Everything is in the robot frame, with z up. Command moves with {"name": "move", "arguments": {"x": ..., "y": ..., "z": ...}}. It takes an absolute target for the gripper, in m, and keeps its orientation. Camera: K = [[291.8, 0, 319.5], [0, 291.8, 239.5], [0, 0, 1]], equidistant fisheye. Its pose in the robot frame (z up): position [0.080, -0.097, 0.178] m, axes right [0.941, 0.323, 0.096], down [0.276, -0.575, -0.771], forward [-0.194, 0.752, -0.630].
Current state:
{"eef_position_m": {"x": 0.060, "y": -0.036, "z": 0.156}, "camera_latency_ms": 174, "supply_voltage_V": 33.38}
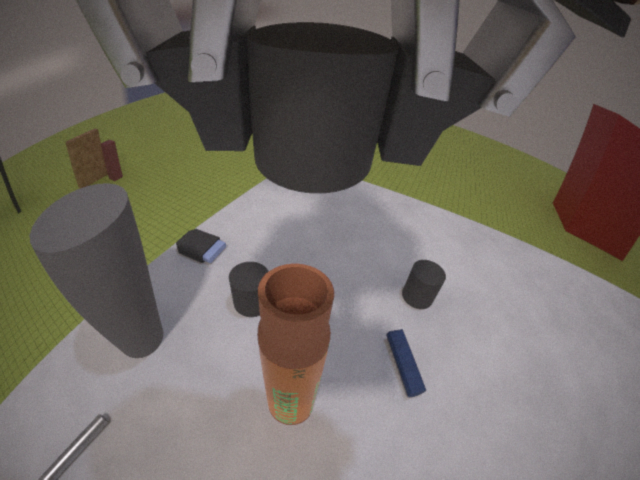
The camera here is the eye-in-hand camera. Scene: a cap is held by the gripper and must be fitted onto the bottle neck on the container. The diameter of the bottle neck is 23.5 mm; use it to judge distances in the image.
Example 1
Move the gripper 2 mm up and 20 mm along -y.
{"name": "move", "arguments": {"x": 0.060, "y": -0.056, "z": 0.158}}

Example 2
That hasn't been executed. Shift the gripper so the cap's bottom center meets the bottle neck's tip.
{"name": "move", "arguments": {"x": 0.061, "y": -0.045, "z": 0.116}}
